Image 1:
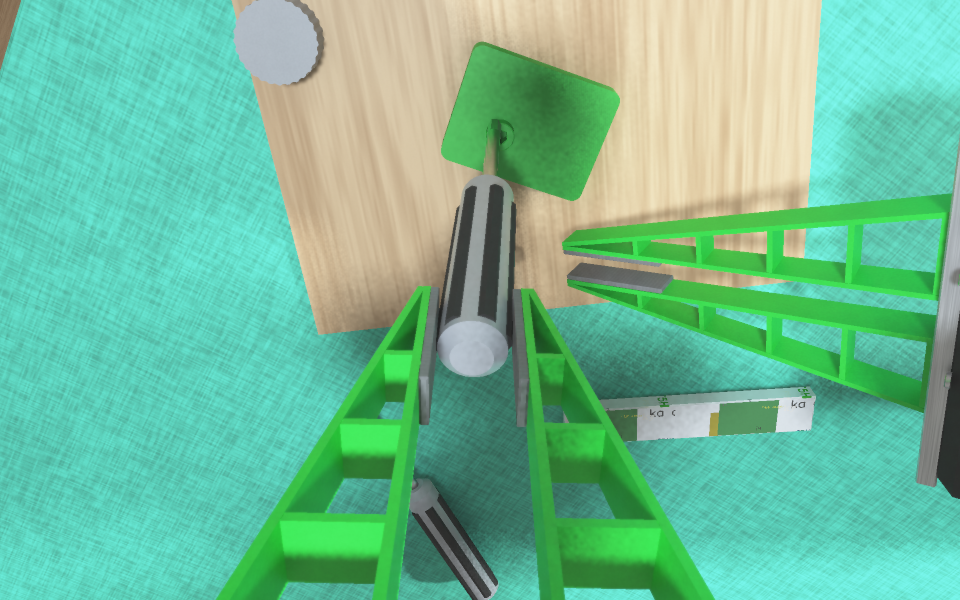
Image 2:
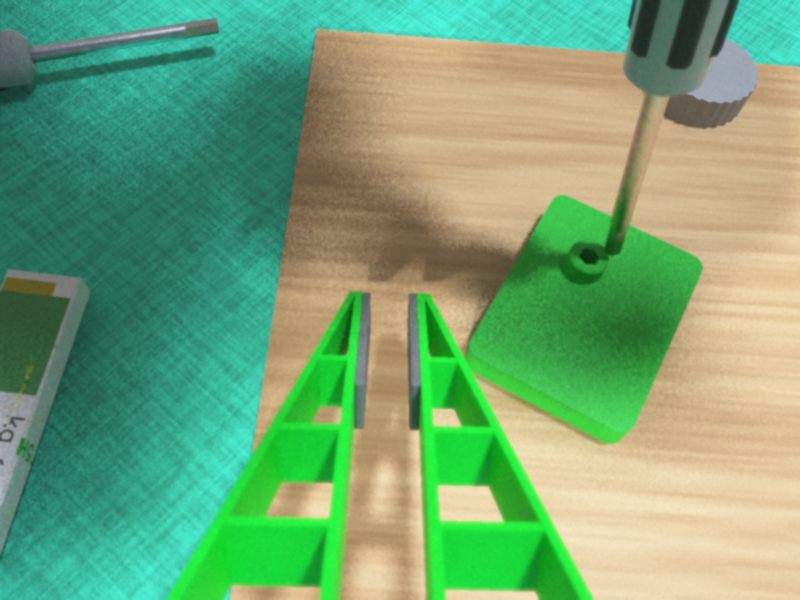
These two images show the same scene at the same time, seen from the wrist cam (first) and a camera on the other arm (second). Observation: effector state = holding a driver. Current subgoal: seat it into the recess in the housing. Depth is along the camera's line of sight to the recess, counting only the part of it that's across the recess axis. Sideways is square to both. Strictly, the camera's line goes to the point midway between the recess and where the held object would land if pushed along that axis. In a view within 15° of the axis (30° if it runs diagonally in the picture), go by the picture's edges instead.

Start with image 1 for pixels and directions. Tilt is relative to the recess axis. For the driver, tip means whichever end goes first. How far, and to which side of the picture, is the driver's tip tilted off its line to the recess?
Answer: 3° to the right
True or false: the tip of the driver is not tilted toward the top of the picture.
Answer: False
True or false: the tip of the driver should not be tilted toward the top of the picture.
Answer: True
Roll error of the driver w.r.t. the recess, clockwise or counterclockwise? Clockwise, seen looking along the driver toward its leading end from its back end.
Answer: Counterclockwise
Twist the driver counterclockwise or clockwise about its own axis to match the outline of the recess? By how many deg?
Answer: Clockwise, 18°
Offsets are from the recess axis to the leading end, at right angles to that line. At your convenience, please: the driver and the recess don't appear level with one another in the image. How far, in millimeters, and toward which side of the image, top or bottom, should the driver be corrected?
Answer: Toward the bottom, 5.2 mm
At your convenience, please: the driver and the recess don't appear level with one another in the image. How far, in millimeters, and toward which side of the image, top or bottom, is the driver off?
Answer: Toward the top, 5.2 mm
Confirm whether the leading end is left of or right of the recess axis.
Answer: Left
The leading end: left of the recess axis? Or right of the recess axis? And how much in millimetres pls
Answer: Left, 2.1 mm
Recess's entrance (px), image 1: [500, 137]
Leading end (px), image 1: [494, 124]
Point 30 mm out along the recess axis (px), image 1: [502, 161]
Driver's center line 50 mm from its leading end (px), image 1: [488, 185]
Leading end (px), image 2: [612, 249]
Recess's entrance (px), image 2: [589, 255]
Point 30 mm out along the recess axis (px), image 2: [626, 185]
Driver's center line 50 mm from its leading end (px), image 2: [654, 102]
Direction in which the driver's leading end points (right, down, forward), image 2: [0.07, 0.53, 0.85]
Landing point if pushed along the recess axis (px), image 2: [610, 252]
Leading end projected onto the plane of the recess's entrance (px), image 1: [494, 123]
